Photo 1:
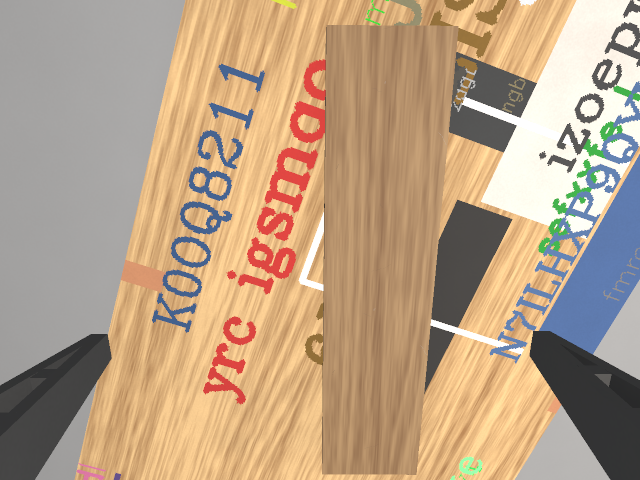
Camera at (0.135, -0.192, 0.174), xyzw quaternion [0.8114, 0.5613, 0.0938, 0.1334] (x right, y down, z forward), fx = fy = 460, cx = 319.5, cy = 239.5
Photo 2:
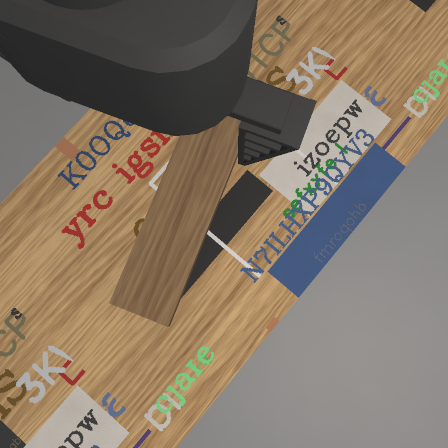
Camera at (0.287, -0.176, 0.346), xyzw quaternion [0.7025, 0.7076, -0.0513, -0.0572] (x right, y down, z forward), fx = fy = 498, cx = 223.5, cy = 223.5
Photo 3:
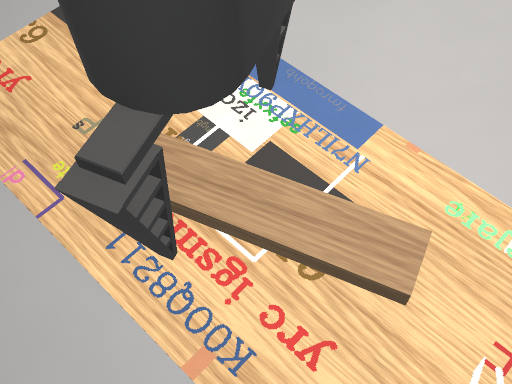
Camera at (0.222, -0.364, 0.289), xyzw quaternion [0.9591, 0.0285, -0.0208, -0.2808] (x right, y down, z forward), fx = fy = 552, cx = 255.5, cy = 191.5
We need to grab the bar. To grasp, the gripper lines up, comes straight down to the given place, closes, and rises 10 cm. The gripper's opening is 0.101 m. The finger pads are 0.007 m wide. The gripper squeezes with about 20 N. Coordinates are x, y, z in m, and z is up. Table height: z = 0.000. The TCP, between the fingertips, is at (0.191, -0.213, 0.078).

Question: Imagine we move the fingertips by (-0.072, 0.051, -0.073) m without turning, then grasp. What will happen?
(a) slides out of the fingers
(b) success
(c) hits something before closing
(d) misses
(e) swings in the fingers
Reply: d

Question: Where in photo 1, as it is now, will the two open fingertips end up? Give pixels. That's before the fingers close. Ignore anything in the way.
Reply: (235, 2) and (541, 0)

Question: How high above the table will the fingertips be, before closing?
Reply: 0.005 m

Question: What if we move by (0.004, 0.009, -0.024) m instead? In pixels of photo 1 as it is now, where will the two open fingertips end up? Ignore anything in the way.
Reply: (179, 304) and (528, 302)

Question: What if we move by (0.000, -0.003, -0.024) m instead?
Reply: (136, 304) and (485, 302)
